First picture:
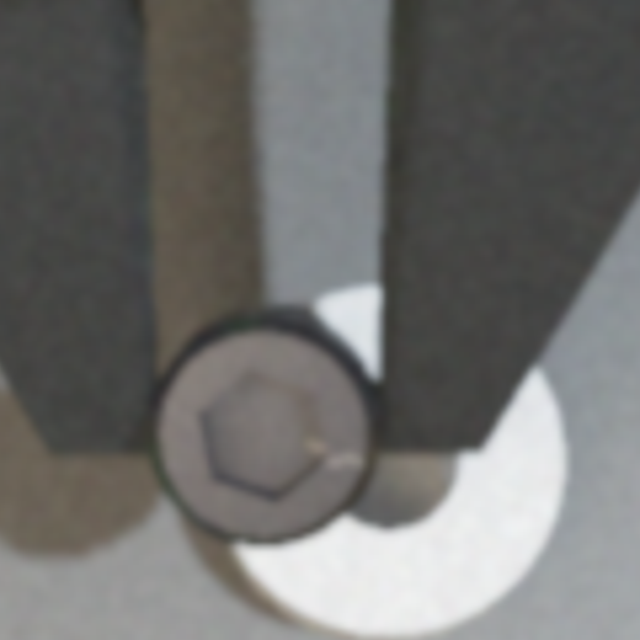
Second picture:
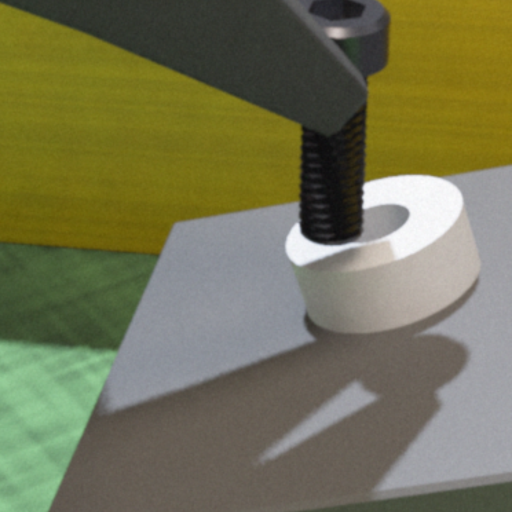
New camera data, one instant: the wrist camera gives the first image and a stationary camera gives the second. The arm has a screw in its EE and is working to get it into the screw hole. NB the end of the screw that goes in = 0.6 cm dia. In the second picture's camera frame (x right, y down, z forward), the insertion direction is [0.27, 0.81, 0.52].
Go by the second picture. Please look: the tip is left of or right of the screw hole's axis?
Left

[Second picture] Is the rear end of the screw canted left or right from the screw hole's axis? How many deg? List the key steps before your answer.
Tip at (330, 232)
20 mm back along its center line: (336, 27)
If it were straight, that would be at (265, 35)
The difference has a component of 70.0 px right
At about 11.55 px/mm, that's 70.0 / 11.55 = 6.1 mm
Its rear end leans asin(6.1 / 20) = 18° that way, so its tip points left
Final answer: Right, 18 degrees

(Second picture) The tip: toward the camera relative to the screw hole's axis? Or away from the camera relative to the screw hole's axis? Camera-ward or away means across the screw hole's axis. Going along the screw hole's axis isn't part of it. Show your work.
Tip at (330, 232), screw hole at (373, 223)
Gap along the axis ≈ 2.9 mm
Pushed straight in, it lands at (340, 259)
Its miss has a component of 24.4 px toward the camera
Scale that way ≈ 4.94 px/mm
Offset = 24.4 / 4.94 = 4.9 mm
Final answer: Toward

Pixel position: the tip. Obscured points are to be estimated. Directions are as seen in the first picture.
(287, 365)

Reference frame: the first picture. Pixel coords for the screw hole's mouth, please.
(388, 459)

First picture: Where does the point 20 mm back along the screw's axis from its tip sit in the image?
(265, 429)

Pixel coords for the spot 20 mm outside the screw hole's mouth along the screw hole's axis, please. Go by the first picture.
(410, 387)

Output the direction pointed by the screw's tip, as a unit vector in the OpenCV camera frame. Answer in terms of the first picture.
[0.05, -0.25, 0.97]

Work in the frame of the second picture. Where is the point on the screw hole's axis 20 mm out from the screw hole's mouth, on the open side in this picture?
(311, 30)

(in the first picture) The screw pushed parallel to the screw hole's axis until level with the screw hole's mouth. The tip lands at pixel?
(286, 376)

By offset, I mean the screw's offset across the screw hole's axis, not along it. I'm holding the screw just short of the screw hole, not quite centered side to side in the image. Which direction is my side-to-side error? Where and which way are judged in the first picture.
Leftward.

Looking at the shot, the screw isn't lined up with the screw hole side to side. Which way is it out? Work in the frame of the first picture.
Left

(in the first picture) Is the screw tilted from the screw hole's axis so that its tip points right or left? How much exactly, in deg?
Right, 3 degrees

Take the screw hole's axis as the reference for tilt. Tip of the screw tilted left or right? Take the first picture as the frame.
Right

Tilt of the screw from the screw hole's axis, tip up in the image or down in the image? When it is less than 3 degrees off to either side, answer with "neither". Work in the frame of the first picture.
Up

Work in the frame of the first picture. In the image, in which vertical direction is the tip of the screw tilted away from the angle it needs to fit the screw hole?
Up
